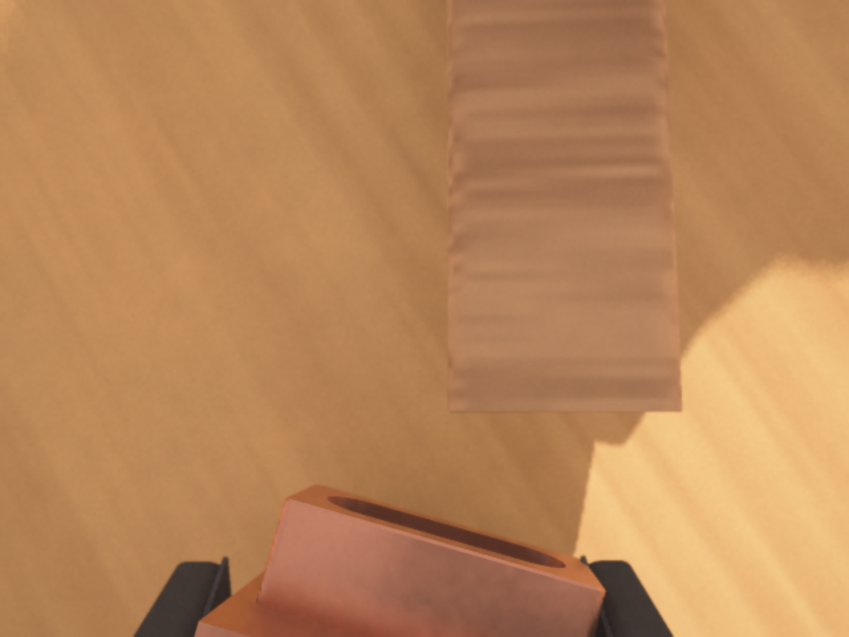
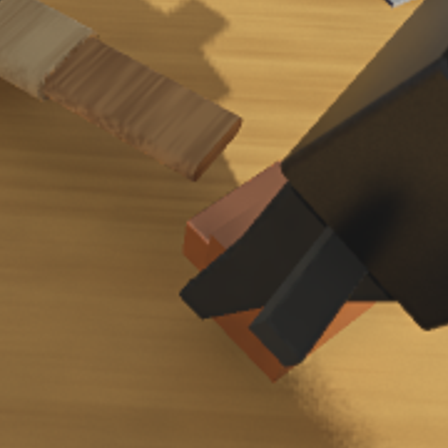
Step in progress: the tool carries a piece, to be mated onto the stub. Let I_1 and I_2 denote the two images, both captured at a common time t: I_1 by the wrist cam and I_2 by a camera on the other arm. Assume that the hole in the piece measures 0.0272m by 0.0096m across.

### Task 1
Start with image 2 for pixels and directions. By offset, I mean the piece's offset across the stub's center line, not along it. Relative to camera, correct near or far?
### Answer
Far

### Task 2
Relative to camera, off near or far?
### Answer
Near

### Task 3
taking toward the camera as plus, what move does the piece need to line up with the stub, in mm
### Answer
-6.0 mm

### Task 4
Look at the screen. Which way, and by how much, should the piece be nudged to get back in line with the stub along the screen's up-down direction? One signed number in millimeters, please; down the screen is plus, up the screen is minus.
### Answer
-11.6 mm

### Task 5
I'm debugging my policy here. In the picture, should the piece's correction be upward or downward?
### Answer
Upward

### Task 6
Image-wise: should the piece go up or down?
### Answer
Up

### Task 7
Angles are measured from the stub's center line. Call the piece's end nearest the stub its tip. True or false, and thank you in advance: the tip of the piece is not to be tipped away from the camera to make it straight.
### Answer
True

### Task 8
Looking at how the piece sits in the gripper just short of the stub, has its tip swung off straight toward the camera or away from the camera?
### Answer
Its tip has swung 8° away from the camera.

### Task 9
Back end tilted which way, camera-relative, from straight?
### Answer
Toward the camera.

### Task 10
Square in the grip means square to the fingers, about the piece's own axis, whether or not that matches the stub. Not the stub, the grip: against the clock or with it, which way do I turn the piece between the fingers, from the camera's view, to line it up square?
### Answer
with

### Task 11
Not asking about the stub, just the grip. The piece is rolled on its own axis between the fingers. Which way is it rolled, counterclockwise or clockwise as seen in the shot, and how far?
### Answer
Counterclockwise, 5°

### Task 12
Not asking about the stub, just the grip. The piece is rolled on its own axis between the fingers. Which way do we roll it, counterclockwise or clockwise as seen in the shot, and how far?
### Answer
Clockwise, 5°

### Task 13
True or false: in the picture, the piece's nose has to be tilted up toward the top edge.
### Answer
False

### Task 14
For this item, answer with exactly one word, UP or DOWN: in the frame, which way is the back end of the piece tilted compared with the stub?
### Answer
DOWN
